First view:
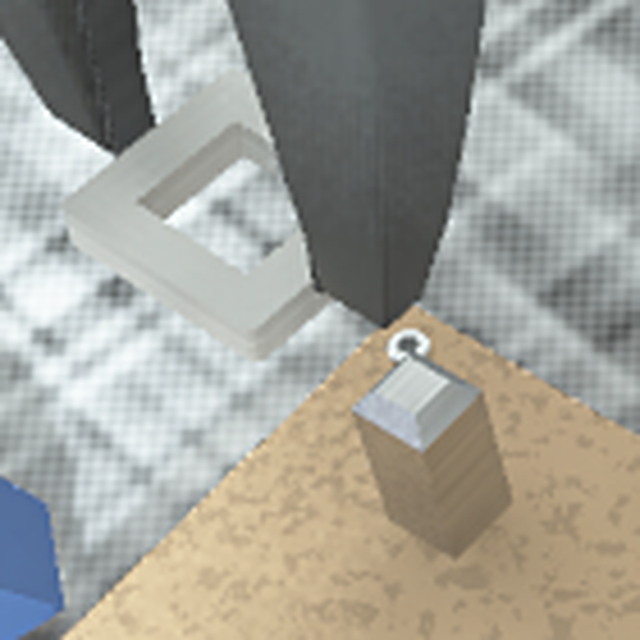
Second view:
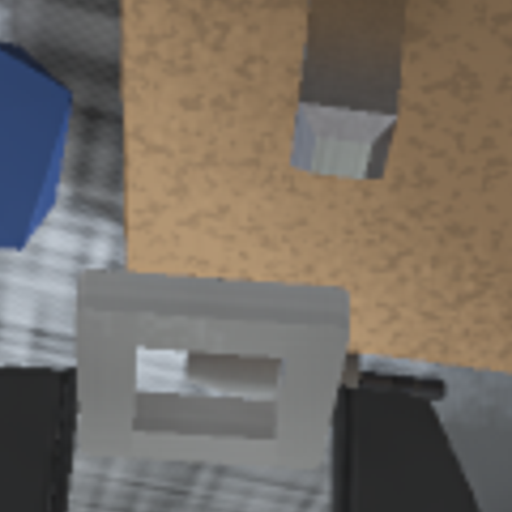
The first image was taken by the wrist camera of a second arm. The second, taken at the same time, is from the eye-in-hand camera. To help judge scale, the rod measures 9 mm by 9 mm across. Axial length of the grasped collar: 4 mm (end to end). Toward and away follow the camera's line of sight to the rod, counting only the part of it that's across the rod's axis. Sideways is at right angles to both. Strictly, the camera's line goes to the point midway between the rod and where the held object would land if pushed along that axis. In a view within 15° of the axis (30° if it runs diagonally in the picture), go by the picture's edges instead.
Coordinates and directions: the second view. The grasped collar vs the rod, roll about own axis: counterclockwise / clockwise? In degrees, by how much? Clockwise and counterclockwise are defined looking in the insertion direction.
0°

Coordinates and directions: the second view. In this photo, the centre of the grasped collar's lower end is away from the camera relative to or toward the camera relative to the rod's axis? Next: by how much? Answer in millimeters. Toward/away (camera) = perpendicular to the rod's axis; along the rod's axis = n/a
Away, 5.1 mm

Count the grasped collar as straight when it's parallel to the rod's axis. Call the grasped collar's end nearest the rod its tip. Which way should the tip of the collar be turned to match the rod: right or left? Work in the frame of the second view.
Right

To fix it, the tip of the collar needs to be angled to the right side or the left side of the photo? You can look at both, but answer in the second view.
It needs to be angled to the right side.

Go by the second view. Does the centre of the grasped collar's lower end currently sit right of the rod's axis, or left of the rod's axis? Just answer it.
Left

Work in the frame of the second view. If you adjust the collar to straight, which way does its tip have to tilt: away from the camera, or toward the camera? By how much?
Toward the camera, 4 degrees

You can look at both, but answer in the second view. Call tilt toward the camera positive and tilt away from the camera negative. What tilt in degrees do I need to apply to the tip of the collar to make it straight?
+4°
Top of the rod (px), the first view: [412, 386]
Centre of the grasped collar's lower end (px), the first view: [248, 231]
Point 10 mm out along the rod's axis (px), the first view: [390, 314]
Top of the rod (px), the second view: [340, 158]
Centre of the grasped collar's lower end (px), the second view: [208, 354]
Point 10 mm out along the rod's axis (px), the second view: [331, 247]
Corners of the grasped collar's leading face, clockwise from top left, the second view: [78, 265], [351, 285], [319, 430], [84, 415]
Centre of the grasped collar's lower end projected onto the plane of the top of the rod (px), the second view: [233, 180]
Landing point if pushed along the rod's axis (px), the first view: [300, 376]
